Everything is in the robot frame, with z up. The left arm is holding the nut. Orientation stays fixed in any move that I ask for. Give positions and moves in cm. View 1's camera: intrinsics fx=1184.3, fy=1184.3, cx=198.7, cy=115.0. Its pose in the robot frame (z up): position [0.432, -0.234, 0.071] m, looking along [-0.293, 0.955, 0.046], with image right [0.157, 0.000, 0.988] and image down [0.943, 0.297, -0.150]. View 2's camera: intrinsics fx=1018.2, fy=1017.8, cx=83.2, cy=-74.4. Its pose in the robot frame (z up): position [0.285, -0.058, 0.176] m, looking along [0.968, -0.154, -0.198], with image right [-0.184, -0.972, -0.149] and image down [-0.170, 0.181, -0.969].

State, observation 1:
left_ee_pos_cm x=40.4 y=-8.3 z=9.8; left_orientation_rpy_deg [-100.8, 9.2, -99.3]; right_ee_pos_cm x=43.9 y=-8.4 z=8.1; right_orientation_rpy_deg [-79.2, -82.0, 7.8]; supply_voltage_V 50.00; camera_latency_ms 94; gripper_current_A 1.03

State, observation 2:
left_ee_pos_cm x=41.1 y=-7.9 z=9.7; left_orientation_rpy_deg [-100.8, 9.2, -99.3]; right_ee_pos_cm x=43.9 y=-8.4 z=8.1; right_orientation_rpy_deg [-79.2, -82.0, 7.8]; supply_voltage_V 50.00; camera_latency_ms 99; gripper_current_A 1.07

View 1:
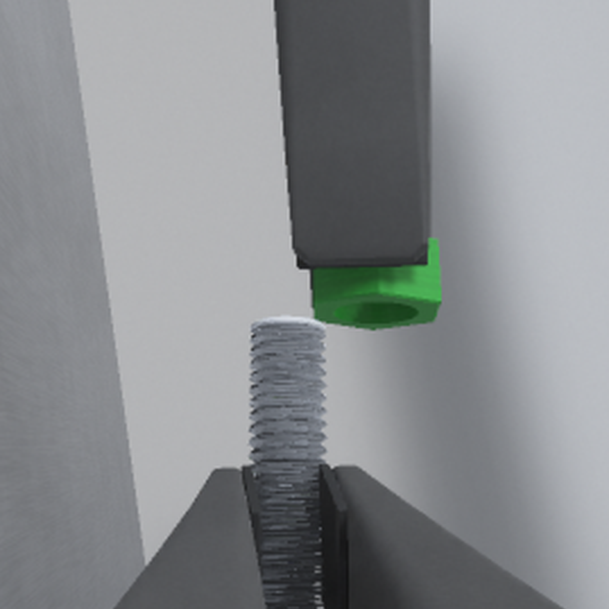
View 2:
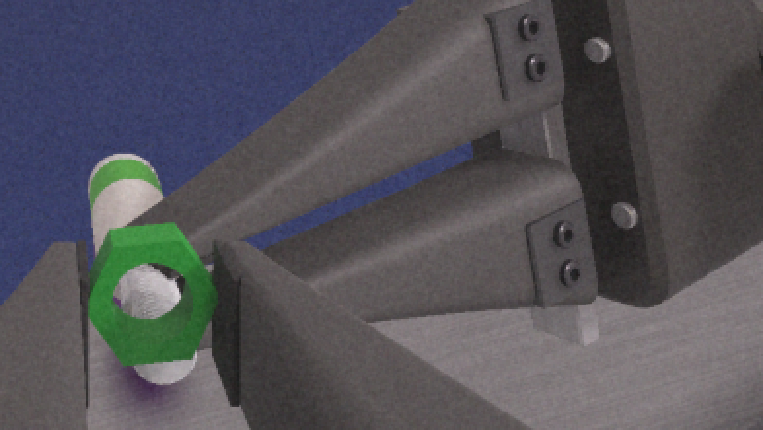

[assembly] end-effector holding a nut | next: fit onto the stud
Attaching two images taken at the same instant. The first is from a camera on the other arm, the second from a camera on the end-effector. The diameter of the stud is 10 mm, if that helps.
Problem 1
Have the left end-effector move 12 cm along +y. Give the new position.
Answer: x=41.1 y=4.1 z=9.7

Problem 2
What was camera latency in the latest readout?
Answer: 99 ms

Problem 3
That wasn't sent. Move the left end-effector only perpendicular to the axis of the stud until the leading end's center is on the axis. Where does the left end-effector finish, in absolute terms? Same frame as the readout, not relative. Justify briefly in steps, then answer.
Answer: Now at x=41.1 y=-7.9 z=9.7
Move by x=-0.2 y=-0.1 z=-1.1
x: 41.1 - 0.2 = 40.9
y: -7.9 - 0.1 = -8.0
z: 9.7 - 1.1 = 8.6
So: x=40.9 y=-8.0 z=8.6
